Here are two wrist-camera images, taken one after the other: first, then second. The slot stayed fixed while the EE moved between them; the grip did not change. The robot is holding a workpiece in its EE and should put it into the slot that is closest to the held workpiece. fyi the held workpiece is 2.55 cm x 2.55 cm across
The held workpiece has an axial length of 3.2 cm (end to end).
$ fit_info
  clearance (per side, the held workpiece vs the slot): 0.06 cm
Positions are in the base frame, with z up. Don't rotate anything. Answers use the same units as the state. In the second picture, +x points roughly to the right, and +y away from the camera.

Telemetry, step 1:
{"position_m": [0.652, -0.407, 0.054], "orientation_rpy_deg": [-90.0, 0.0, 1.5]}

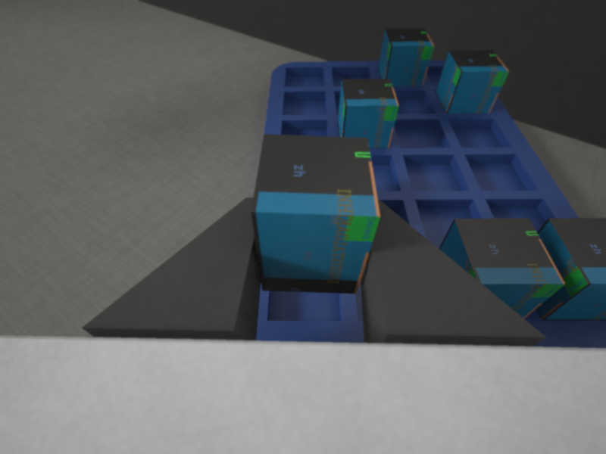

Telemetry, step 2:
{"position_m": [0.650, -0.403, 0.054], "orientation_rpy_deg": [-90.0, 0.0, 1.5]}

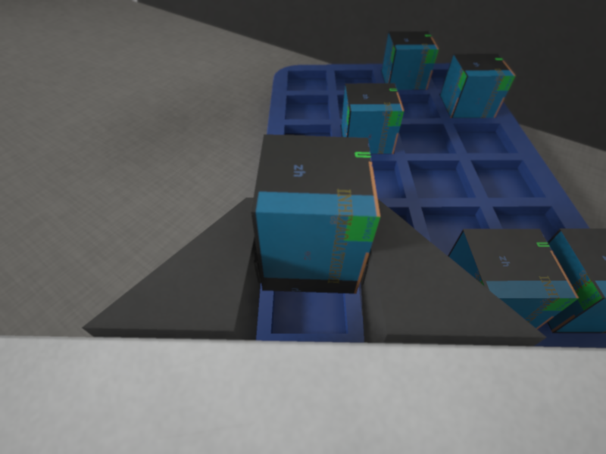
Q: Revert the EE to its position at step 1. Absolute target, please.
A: [0.652, -0.407, 0.054]
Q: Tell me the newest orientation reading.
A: [-90.0, 0.0, 1.5]
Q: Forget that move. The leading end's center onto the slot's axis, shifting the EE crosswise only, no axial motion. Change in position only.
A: [0.000, 0.002, 0.000]
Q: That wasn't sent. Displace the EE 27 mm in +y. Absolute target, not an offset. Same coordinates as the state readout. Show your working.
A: Now at [0.650, -0.403, 0.054]
Move by [0.000, 0.027, 0.000]
x: 0.650 + 0.000 = 0.650
y: -0.403 + 0.027 = -0.376
z: 0.054 + 0.000 = 0.054
So: [0.650, -0.376, 0.054]
